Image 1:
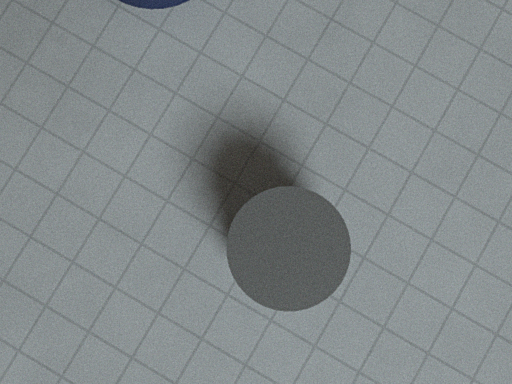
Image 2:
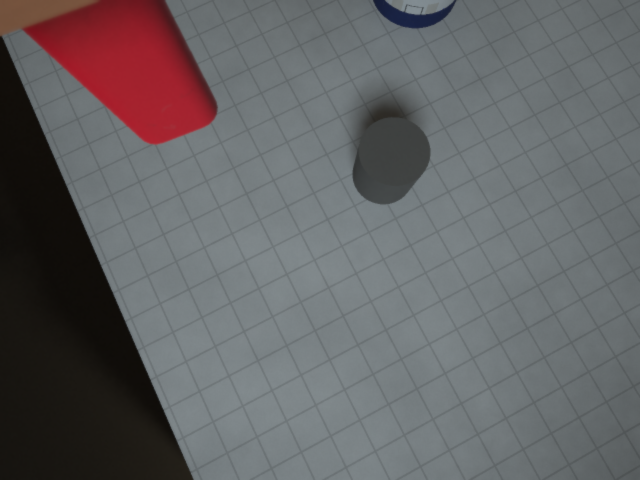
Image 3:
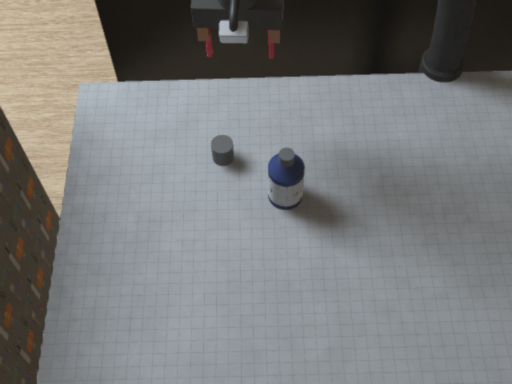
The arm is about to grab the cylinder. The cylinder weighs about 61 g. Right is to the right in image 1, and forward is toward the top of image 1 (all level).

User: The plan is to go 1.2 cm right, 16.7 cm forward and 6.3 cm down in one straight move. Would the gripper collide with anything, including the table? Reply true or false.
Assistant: false
